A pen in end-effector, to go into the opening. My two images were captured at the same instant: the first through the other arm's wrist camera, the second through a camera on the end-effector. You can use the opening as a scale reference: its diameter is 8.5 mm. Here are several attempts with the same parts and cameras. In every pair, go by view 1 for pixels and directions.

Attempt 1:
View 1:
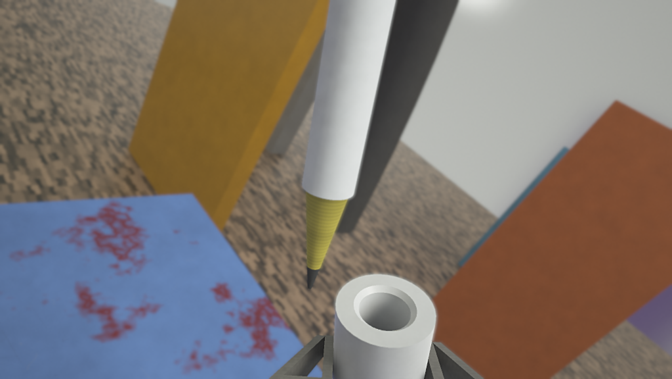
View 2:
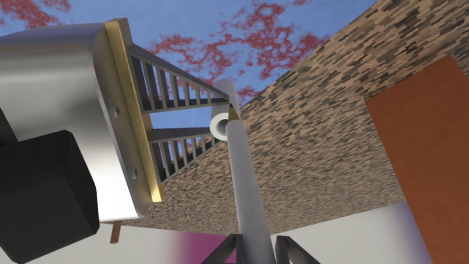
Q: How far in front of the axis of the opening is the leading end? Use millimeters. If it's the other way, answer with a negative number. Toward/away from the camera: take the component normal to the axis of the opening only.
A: -2.7
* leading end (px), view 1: x=309, y=287
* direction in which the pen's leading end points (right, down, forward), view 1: [-0.17, 0.91, 0.39]

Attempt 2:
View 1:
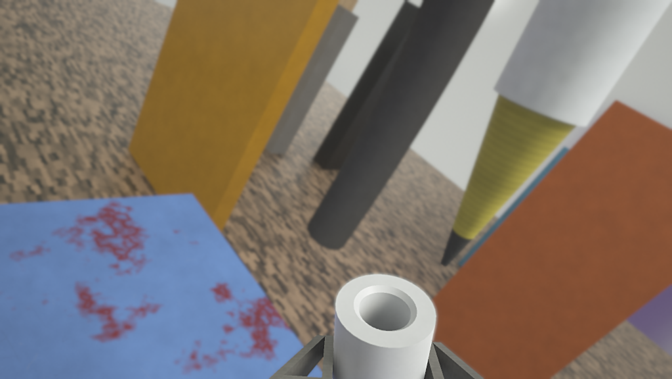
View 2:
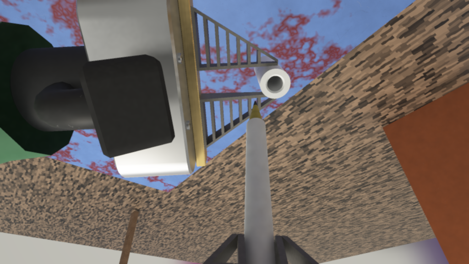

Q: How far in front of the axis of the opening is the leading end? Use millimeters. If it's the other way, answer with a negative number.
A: +10.6
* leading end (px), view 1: x=443, y=264
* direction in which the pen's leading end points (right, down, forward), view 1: [-0.29, 0.83, 0.48]

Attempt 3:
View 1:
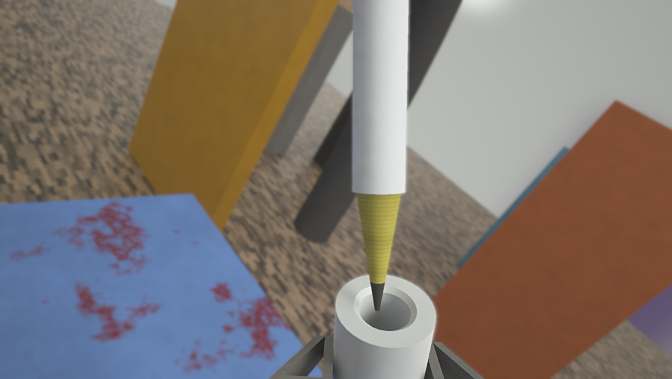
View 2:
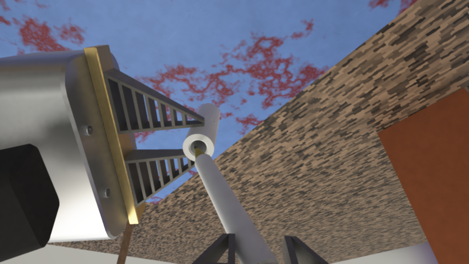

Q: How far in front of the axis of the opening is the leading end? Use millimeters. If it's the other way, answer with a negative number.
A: +1.7
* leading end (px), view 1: x=377, y=309
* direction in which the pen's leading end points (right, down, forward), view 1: [0.00, 1.00, 0.10]

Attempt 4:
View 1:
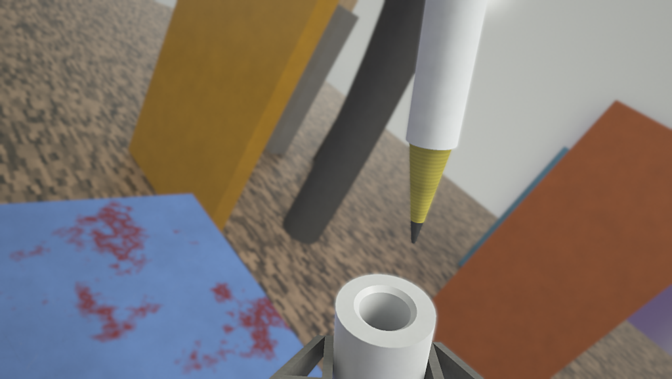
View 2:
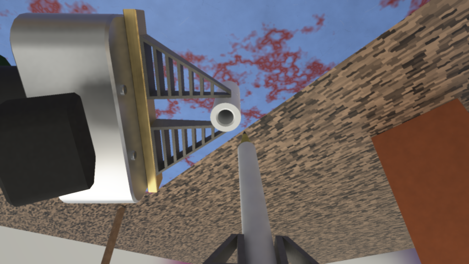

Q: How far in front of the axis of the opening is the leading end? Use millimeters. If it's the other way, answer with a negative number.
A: -10.8
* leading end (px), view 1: x=413, y=242
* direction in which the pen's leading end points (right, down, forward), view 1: [-0.05, 0.91, 0.42]

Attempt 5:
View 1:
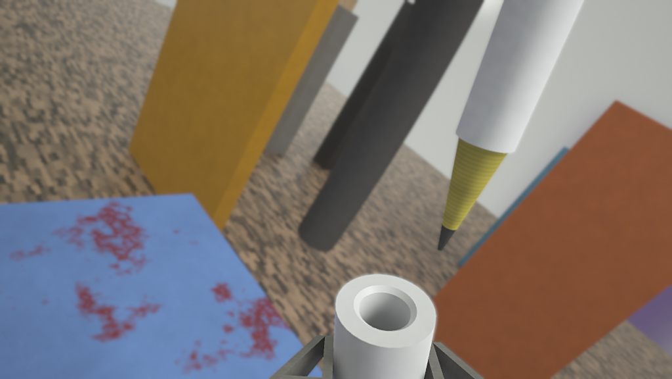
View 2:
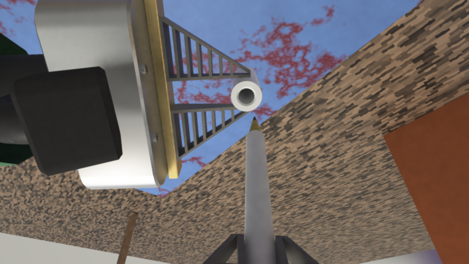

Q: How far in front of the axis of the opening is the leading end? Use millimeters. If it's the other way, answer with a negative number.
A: -5.7
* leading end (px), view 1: x=439, y=249
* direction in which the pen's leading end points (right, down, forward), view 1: [-0.19, 0.87, 0.47]

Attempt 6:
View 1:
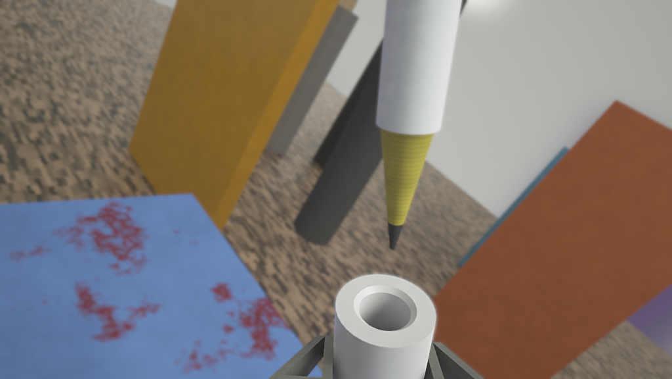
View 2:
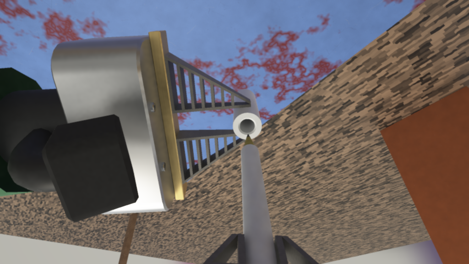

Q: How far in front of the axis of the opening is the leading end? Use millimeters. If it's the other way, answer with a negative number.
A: 0.0
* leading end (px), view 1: x=392, y=248
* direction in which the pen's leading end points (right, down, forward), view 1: [-0.03, 0.90, 0.44]
